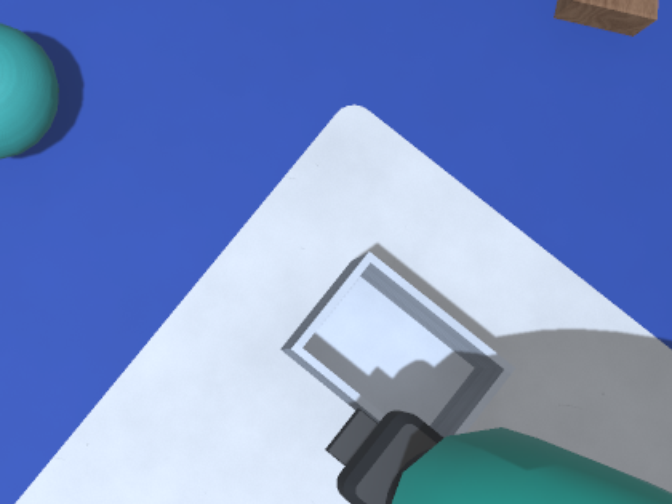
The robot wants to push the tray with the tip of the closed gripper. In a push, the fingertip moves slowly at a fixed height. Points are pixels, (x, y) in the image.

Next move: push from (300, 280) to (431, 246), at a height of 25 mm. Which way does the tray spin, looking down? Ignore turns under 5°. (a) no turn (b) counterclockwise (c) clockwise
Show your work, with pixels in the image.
In the image, it goes mostly right.
The center of mass is at (389, 358).
The push's line passes above the center of mass.
Pushing right, above the center of mass, turns it clockwise.
Answer: c
